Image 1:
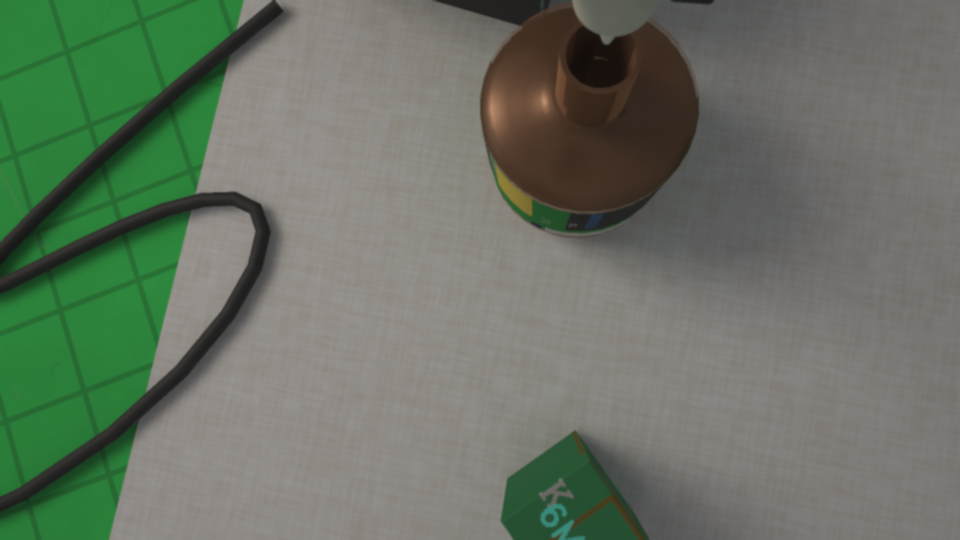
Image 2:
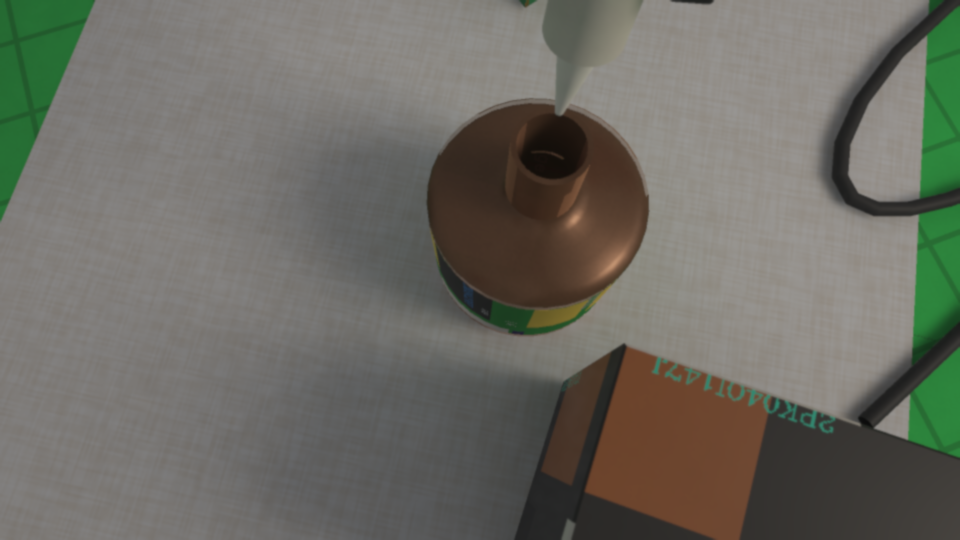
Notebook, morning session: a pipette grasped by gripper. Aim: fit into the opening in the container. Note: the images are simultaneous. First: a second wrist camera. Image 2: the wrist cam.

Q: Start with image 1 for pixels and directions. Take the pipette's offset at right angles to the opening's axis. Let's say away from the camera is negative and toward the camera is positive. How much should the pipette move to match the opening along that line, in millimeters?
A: -2.0 mm
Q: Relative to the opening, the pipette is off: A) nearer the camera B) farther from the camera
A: A
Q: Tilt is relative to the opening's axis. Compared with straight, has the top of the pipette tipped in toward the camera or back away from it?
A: It has tipped 6.9 degrees in toward the camera.
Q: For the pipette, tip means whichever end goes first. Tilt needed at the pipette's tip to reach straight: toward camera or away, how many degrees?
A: Toward, 6.9°
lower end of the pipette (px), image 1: x=606, y=40
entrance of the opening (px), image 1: x=600, y=54
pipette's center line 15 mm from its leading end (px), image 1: x=611, y=12
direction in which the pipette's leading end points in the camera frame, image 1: [0.14, -0.01, 0.99]
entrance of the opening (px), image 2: x=552, y=145
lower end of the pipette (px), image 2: x=559, y=111
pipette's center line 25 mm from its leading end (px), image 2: x=586, y=25
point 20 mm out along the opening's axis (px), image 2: x=564, y=100
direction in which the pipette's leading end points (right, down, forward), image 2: [-0.07, 0.36, 0.93]
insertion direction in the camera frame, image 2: [-0.01, 0.25, 0.97]
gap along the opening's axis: 11.6 mm
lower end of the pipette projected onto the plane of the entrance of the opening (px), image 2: x=552, y=137
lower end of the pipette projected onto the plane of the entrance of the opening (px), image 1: x=600, y=63
